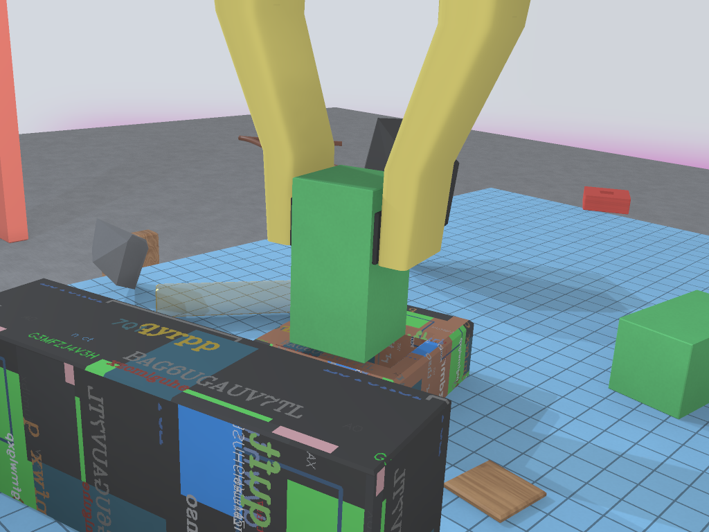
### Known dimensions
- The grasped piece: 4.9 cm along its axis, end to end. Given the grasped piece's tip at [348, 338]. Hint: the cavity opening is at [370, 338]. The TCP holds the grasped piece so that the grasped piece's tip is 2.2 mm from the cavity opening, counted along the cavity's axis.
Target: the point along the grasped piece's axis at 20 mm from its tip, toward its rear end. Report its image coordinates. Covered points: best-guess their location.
[351, 275]
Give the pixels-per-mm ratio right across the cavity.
3.3
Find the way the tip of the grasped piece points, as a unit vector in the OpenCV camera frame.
[-0.04, 0.95, 0.31]
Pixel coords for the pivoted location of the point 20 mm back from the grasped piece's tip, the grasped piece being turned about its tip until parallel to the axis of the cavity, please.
[351, 275]
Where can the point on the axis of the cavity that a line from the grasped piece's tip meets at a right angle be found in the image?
[370, 331]
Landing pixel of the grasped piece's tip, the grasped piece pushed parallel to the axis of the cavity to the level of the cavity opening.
[348, 345]
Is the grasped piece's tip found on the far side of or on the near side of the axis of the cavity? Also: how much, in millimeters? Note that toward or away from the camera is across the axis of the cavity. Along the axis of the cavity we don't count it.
Near side, 6.5 mm
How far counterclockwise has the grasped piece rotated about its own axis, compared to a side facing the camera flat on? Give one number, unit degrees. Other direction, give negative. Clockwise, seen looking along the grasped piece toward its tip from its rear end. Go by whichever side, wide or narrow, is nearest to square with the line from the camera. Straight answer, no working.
-30
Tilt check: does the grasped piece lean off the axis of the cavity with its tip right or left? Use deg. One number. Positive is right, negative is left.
0
